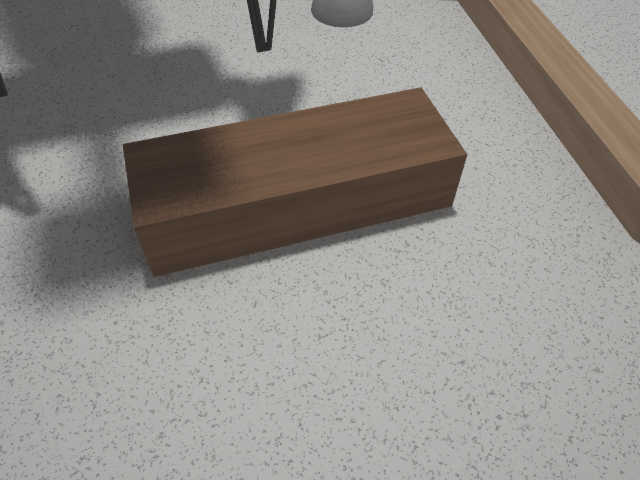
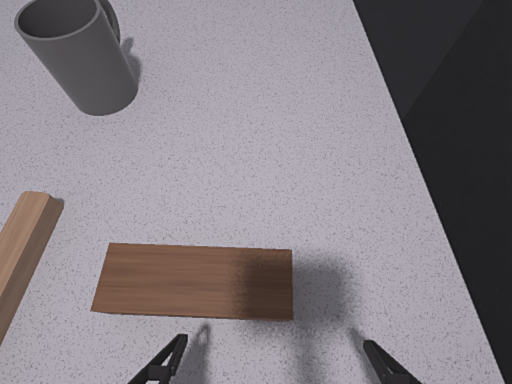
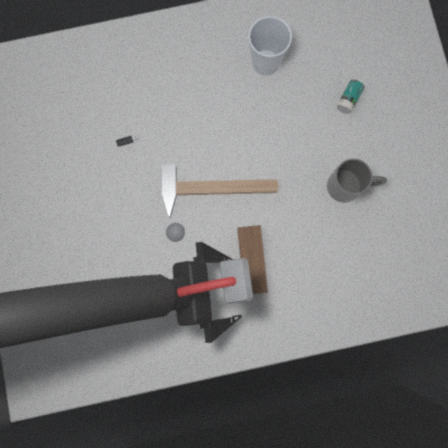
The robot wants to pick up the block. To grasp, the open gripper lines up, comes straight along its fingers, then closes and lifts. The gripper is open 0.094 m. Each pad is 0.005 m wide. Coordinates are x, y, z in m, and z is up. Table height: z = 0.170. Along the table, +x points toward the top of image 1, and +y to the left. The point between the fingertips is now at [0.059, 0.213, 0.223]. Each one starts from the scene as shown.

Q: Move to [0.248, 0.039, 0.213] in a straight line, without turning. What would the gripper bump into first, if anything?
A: Nothing

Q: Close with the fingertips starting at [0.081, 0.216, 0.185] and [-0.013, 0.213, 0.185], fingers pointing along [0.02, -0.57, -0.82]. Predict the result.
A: It slips out as the fingers close.

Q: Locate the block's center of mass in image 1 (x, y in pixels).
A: [295, 176]

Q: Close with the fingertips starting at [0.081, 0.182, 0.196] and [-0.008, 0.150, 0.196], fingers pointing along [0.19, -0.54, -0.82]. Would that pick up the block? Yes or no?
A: Yes

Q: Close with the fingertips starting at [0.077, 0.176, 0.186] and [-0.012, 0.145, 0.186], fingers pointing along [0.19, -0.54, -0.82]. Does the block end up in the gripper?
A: Yes

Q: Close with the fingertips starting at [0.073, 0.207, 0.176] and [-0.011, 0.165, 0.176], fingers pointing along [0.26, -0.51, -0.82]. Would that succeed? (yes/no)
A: yes

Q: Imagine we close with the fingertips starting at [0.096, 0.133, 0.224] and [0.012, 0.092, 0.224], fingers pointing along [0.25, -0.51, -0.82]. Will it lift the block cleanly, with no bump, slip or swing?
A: No

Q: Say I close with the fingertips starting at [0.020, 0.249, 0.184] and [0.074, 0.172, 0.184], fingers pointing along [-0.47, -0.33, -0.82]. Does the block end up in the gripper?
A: No.

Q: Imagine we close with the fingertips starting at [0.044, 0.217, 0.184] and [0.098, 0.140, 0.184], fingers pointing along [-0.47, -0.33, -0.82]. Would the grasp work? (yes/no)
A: no

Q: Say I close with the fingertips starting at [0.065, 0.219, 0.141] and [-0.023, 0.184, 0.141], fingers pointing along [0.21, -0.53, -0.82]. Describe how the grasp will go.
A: A finger hits the table on the way in.

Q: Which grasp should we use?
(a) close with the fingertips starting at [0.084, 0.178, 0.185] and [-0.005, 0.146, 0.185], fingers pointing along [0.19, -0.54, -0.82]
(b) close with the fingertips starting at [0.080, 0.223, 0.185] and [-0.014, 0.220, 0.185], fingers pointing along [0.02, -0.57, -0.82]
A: (a)
